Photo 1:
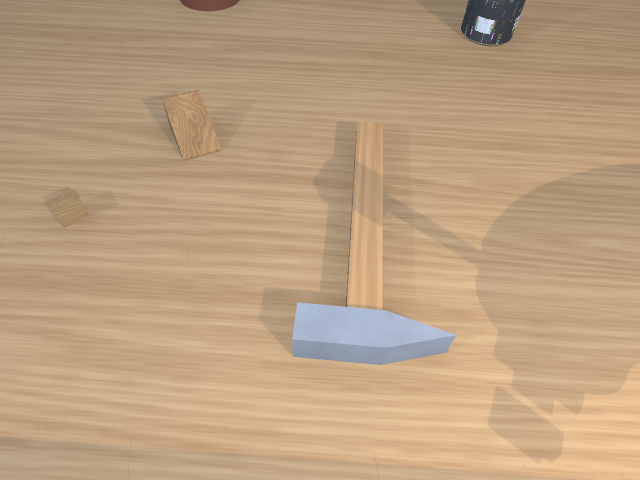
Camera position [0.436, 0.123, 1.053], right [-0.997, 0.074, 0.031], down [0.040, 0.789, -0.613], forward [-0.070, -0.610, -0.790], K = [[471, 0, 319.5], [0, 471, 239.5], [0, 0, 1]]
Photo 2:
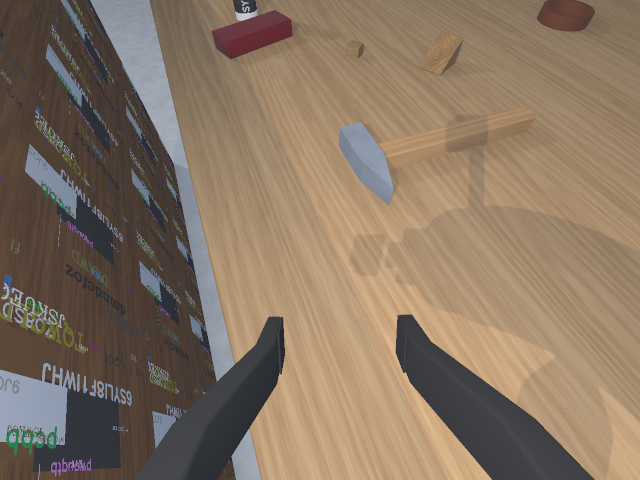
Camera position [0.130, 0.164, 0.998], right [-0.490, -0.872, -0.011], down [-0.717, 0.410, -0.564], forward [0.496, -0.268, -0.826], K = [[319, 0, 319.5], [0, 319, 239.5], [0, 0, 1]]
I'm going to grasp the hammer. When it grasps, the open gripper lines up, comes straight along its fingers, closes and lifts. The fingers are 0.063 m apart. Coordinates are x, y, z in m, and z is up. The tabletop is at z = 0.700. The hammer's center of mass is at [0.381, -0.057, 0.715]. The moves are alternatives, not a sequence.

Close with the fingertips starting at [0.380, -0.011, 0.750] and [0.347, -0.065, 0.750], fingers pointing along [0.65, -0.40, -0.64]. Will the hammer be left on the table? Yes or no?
Yes

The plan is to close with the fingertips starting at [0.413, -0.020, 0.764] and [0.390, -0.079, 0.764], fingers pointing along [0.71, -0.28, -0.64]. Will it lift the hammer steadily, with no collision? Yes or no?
No
